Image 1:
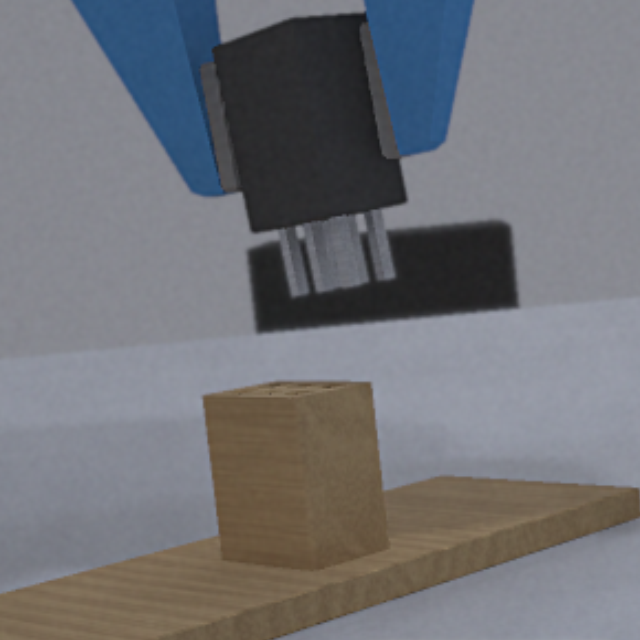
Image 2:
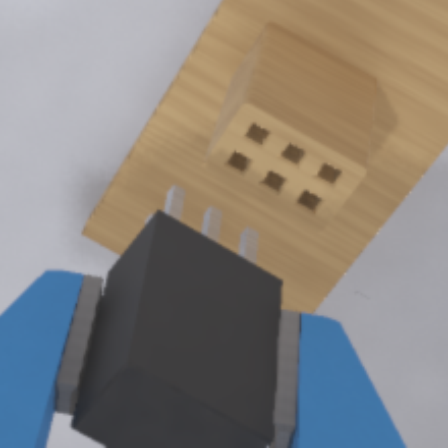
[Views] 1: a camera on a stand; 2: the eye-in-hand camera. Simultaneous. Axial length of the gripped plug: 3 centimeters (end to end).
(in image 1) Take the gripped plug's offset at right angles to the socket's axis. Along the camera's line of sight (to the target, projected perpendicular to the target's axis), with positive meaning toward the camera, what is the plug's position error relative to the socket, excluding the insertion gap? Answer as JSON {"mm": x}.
{"mm": 2.1}
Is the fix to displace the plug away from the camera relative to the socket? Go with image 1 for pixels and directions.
Yes
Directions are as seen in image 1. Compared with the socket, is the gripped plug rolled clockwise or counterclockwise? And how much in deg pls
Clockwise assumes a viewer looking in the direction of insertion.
5° clockwise
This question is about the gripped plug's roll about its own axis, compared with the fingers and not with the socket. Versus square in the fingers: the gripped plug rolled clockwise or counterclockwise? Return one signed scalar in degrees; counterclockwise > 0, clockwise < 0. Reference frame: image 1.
-25
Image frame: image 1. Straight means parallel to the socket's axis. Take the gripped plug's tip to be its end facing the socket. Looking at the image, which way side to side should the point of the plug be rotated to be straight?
Left
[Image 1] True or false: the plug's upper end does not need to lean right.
false
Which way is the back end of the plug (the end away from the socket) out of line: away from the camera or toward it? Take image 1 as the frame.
Away from the camera
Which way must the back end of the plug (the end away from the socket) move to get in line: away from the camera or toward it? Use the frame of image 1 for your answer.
Toward it
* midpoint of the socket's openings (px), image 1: (286, 388)
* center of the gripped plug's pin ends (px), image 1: (343, 287)
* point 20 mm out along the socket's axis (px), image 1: (266, 219)
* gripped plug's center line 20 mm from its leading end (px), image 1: (307, 116)
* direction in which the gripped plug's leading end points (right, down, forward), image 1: [0.19, 0.97, 0.12]
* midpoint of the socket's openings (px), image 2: (283, 168)
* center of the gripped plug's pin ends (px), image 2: (201, 226)
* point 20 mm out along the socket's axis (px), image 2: (258, 280)
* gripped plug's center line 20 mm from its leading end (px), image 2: (182, 355)
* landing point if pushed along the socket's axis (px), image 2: (219, 167)
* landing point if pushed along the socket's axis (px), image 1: (353, 383)
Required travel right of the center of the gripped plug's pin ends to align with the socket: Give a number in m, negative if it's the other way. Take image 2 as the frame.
+0.0077
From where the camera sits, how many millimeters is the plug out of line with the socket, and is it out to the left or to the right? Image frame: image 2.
7.7 mm, to the left
